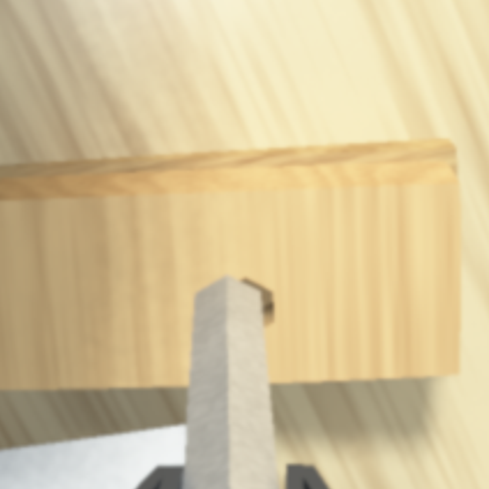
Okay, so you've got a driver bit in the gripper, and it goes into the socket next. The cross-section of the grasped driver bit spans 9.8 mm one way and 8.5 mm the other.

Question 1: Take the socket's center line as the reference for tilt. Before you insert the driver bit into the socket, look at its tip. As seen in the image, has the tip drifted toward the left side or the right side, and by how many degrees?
The left side, 3 degrees
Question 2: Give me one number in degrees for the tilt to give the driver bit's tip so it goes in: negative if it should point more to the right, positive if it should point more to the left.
-3°
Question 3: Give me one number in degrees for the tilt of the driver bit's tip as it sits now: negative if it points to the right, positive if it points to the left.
+3°
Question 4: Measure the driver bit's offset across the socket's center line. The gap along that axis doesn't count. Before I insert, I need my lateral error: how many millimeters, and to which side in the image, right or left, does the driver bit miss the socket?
3 mm, left
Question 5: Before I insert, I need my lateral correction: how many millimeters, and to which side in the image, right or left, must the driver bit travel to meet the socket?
3 mm, right
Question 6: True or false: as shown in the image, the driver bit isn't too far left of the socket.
False
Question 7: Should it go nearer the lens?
No
